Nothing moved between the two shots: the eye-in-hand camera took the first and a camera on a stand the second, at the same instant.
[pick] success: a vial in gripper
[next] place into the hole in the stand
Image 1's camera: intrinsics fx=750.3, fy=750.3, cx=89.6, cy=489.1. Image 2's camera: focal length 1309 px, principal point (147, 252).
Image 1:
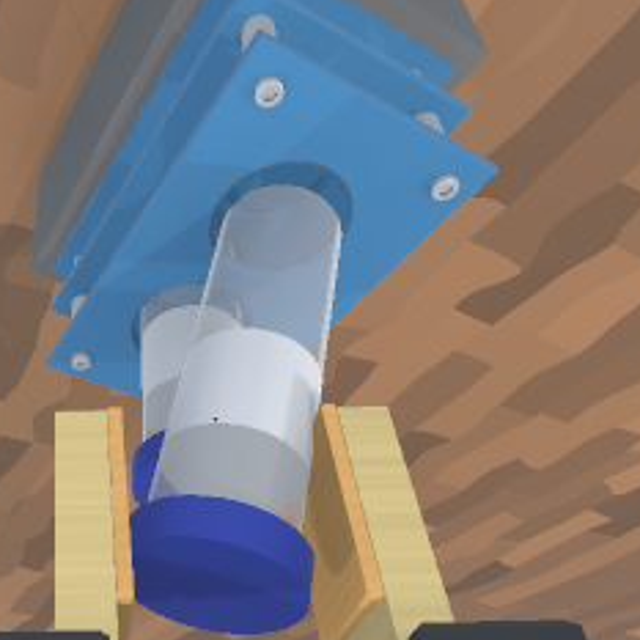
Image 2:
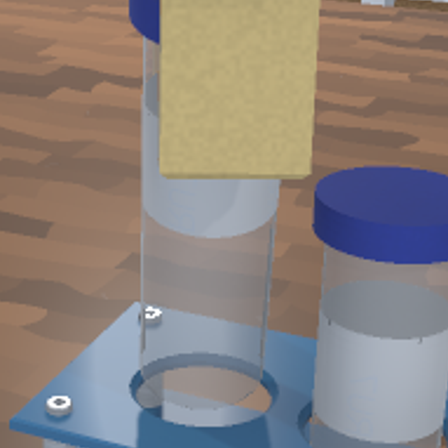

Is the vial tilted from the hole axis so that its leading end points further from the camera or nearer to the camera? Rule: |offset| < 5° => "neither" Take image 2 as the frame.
Further
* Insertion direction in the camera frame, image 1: [0.03, -0.84, 0.54]
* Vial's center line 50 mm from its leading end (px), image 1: (230, 479)
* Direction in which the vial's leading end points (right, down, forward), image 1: [0.26, -0.81, 0.53]
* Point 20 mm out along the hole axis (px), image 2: (208, 270)
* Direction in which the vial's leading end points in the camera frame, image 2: [-0.01, 0.80, 0.60]
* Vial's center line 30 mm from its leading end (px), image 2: (208, 211)
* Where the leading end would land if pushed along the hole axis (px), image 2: (200, 389)
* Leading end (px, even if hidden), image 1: (280, 233)
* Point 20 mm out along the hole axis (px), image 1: (294, 309)
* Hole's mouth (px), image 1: (279, 224)
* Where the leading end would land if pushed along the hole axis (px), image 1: (278, 221)
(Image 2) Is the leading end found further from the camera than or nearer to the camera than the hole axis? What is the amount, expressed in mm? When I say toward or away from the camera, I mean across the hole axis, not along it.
0 mm
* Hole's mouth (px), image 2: (203, 387)
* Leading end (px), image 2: (201, 370)
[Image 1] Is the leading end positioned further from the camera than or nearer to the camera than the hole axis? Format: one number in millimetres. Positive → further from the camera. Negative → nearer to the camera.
-1
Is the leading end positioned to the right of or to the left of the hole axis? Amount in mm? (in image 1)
0 mm
